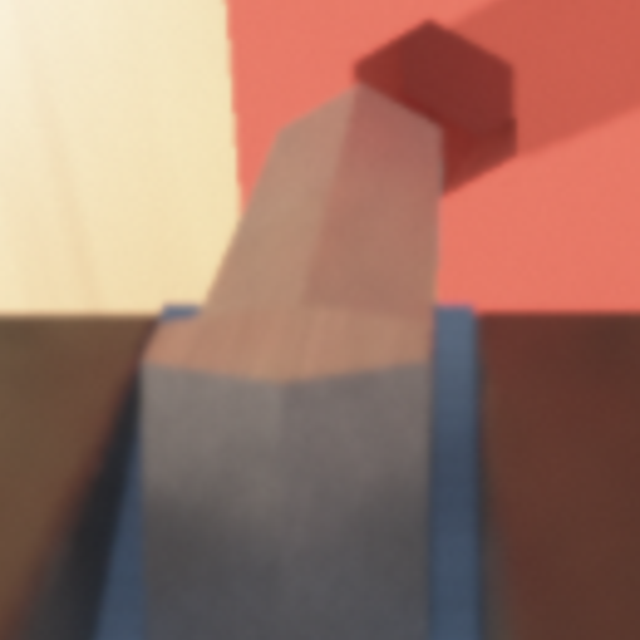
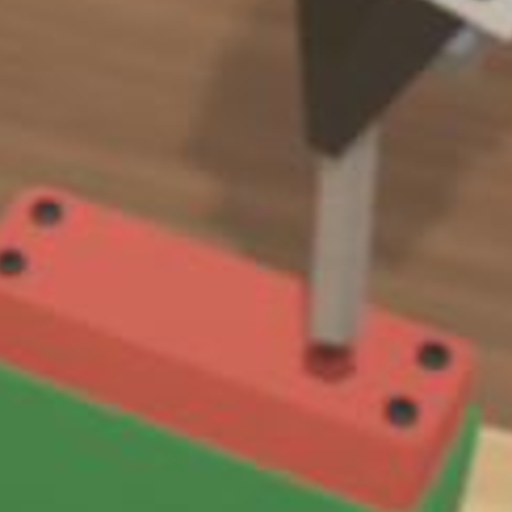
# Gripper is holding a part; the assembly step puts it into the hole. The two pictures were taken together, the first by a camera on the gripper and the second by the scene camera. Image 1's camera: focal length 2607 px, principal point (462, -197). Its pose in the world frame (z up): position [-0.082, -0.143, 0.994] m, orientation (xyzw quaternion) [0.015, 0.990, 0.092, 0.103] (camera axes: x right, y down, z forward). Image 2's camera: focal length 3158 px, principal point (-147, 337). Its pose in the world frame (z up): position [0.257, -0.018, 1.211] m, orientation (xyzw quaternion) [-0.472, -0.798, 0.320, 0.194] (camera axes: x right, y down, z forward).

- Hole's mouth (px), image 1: (434, 109)
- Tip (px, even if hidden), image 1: (359, 173)
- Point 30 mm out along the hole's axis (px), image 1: (259, 355)
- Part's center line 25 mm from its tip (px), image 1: (333, 300)
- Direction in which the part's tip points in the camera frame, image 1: [0.00, -0.04, 1.00]
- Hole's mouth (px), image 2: (329, 362)
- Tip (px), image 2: (334, 332)
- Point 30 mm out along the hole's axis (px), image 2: (354, 214)
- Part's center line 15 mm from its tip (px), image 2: (340, 242)
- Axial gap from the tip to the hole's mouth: 8 mm
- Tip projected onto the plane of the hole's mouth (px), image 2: (327, 370)
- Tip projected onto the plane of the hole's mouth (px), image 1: (400, 118)

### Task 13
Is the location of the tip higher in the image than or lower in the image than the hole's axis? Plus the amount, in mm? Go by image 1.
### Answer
Lower, 1 mm

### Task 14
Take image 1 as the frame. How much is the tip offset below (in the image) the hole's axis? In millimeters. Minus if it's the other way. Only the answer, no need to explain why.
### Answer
1

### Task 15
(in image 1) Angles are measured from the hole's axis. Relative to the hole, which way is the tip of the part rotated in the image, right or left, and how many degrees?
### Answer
Left, 12 degrees

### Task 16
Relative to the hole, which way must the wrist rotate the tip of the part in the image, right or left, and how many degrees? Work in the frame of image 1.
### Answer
Right, 12 degrees

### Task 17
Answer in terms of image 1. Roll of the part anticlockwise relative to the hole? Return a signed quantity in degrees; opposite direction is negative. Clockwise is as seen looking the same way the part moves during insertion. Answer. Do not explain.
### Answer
-2

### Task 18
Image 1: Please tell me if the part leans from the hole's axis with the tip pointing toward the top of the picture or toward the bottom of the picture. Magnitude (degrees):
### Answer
Down, 9 degrees

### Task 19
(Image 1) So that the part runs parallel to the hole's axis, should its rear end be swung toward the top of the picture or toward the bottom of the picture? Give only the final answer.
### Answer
Down

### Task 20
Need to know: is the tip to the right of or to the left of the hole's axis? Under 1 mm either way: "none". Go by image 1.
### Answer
Left

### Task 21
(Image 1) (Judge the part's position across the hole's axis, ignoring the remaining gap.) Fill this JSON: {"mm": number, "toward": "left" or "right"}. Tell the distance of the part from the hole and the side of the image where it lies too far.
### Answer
{"mm": 2, "toward": "left"}
